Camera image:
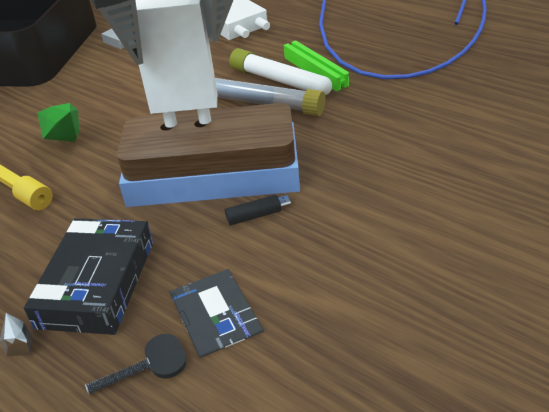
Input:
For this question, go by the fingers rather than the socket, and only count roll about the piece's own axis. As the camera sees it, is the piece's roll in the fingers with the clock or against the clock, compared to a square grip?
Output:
with the clock
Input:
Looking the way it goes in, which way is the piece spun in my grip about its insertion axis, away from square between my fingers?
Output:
Clockwise
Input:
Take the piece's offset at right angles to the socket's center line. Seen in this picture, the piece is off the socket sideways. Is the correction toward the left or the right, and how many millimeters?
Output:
Toward the left, 3.0 mm
